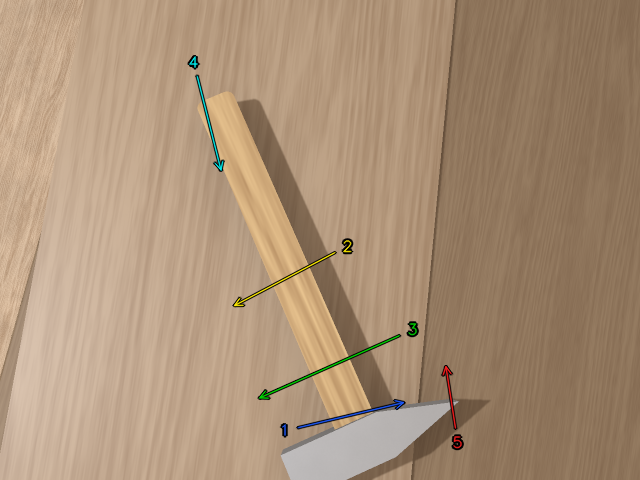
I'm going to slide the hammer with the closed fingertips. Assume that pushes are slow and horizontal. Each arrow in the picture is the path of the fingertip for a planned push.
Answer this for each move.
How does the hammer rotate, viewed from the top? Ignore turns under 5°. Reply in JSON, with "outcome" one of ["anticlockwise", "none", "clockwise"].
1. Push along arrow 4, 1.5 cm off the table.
{"outcome": "none"}
